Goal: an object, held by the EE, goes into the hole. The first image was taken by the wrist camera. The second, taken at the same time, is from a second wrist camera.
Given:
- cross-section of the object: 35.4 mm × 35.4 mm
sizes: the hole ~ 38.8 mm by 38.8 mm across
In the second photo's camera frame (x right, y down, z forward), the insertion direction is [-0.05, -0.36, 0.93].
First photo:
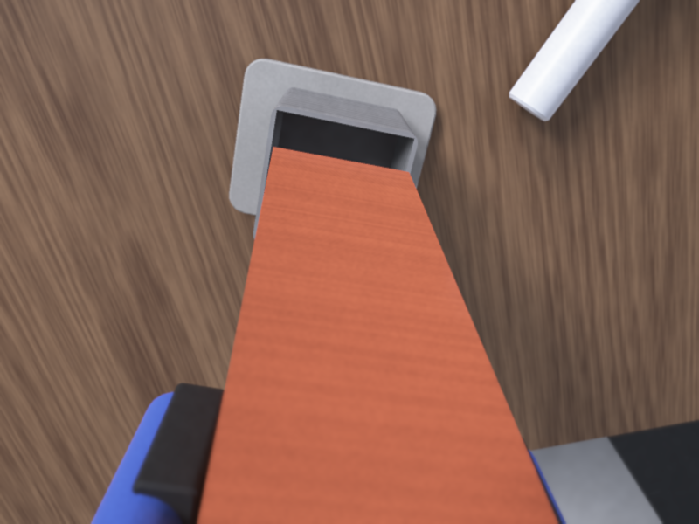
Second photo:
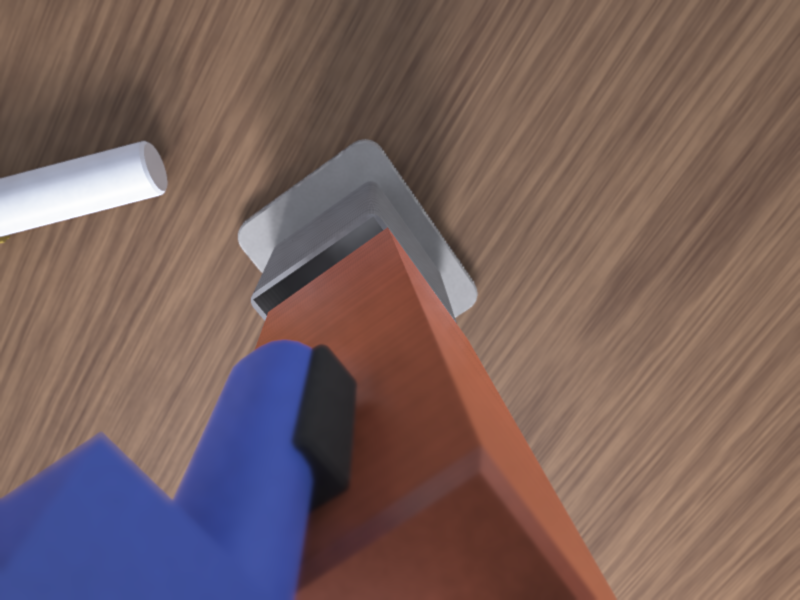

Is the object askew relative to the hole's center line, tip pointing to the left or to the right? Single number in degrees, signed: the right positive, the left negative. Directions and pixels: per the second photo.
-2.2
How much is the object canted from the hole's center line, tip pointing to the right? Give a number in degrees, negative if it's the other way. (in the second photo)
-2.2
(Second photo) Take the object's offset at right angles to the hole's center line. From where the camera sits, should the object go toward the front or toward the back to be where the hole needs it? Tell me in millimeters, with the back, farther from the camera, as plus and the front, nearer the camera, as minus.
+2.6 mm
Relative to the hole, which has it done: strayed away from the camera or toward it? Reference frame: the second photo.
toward
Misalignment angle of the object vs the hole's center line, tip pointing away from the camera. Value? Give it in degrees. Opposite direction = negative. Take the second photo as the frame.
5.4
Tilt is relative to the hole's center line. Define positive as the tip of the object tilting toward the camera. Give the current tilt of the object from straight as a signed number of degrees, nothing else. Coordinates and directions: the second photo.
-5.4
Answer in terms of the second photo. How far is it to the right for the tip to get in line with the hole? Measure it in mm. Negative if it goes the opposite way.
-3.7
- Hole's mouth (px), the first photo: x=332, y=190
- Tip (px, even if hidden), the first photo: x=329, y=219
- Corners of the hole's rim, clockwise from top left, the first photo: x=276, y=109, x=414, y=138, x=382, y=263, x=256, y=239
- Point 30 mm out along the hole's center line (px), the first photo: x=332, y=226
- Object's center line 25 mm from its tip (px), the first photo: x=331, y=264
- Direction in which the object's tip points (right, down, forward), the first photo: [-0.06, -0.49, 0.87]
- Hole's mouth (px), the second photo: x=356, y=315
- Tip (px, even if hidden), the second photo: x=370, y=325
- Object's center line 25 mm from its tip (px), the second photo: x=375, y=361
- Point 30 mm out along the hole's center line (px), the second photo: x=354, y=366
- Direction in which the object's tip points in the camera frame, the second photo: [-0.09, -0.27, 0.96]
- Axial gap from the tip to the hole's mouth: 12.6 mm
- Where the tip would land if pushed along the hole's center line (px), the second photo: x=370, y=306
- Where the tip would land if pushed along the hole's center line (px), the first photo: x=329, y=205
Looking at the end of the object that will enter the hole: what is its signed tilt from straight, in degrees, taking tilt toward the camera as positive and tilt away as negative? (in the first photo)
5.4°
